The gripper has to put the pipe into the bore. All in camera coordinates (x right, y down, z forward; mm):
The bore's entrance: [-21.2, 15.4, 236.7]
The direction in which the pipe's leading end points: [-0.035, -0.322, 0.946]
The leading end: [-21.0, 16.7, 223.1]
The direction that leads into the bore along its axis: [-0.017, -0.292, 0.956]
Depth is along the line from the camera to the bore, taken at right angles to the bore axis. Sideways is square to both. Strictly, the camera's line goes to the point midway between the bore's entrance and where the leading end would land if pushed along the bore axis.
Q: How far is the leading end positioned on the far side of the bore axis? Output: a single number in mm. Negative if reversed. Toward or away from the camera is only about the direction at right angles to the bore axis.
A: -2.7
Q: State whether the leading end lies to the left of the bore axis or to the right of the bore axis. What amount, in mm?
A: Left, 0.6 mm
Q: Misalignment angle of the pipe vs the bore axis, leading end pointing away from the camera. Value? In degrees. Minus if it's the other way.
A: -2
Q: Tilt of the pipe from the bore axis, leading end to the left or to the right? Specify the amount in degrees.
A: Left, 1°
